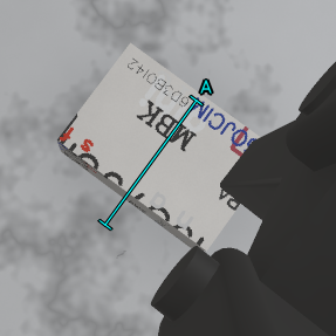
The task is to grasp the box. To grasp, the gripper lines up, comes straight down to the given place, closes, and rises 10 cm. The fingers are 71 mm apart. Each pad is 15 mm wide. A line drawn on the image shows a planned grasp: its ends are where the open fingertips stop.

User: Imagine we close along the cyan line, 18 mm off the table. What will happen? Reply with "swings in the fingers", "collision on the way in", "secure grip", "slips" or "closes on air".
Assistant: secure grip
